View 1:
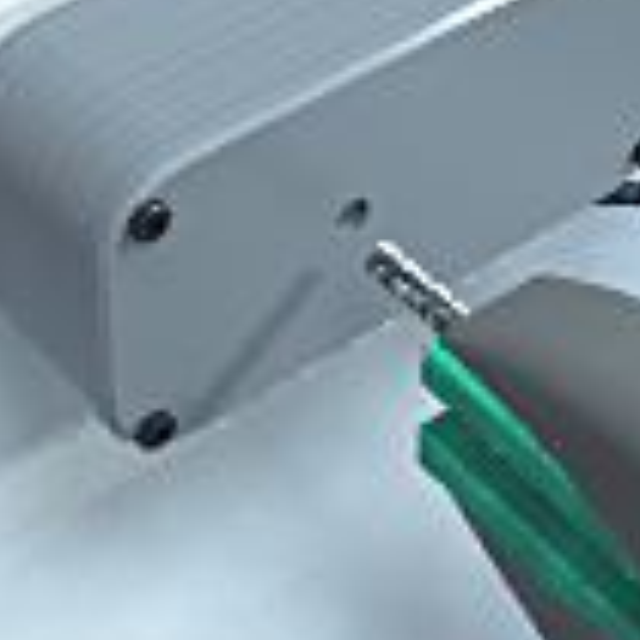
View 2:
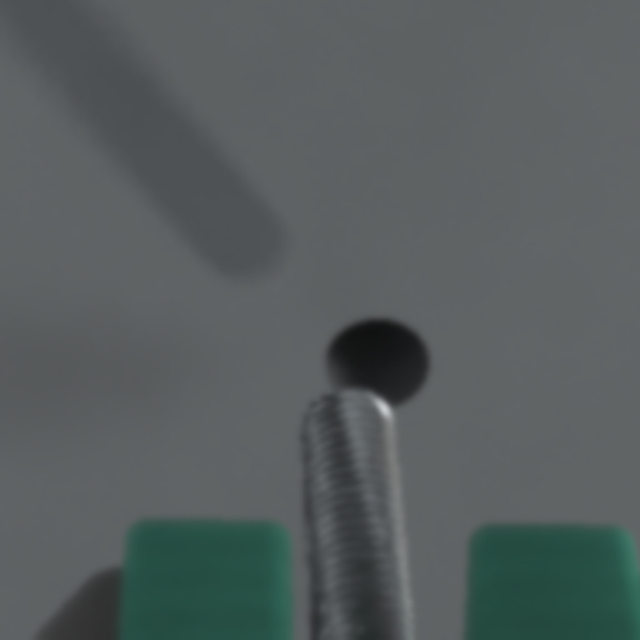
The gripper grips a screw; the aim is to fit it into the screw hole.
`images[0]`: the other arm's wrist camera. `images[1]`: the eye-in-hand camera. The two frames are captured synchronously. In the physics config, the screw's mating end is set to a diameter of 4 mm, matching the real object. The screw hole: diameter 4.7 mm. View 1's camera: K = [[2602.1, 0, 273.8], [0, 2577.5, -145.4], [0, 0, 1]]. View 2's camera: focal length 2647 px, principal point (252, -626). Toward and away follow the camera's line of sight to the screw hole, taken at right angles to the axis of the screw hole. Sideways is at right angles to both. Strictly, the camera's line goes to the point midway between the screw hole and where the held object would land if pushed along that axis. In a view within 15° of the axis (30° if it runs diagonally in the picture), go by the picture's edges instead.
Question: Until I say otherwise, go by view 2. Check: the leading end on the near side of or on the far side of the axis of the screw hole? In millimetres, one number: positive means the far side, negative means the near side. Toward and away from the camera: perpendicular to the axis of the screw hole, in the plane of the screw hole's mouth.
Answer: -0.6
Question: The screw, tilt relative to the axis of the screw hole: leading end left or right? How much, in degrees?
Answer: 0 degrees
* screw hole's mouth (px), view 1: (352, 218)
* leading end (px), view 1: (377, 255)
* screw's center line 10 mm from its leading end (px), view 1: (439, 310)
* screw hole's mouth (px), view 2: (376, 364)
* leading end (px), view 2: (346, 425)
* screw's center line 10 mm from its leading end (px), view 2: (358, 591)
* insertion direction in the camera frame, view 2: [-0.01, -0.26, 0.97]
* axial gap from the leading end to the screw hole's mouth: 4.8 mm
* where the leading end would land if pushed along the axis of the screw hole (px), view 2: (341, 355)
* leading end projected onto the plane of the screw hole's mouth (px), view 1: (349, 230)
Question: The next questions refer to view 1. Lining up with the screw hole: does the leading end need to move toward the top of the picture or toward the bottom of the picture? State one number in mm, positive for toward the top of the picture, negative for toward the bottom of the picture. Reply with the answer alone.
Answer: 1.2
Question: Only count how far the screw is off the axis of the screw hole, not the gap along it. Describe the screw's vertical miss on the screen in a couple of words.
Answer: Too far down
